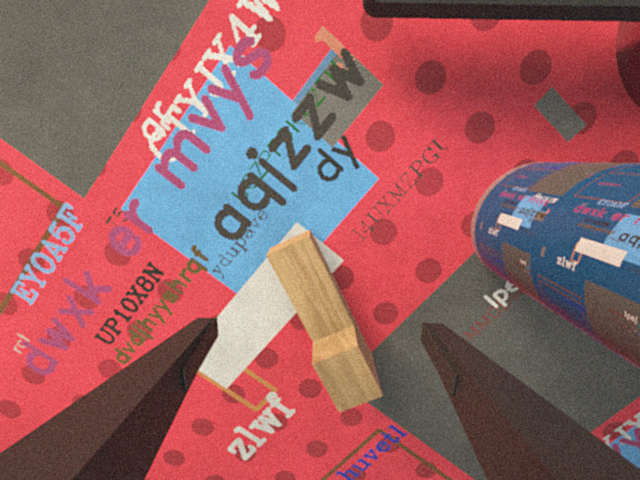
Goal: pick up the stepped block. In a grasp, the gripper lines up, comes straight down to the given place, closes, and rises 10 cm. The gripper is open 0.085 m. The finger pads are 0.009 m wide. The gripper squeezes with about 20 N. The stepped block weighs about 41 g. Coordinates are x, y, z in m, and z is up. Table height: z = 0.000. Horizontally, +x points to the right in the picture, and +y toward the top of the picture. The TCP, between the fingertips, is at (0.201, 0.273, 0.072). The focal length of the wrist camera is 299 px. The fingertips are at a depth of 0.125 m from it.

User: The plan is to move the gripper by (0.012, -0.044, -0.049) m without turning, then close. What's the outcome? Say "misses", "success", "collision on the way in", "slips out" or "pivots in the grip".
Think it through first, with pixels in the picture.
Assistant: Open fingertips: (270, 346) and (409, 350)
Their height above the table: 0.023 m
Way in: clear.
The fingers overlap it by 0.015 m from their tips.
Width at the pads: 0.033 m
Once gripped, the pads press on it about 15° from head-on.
Weight: about 41 g
Center of mass: (331, 328), 0.010 m horizontally from the middle of where it's gripped
The pads can hold that.
Answer: success

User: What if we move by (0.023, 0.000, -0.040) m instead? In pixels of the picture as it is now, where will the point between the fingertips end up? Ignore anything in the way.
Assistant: (362, 288)

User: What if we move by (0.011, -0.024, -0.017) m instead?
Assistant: (342, 352)

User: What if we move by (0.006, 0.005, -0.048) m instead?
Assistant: (331, 274)

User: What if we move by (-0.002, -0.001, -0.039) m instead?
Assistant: (317, 290)
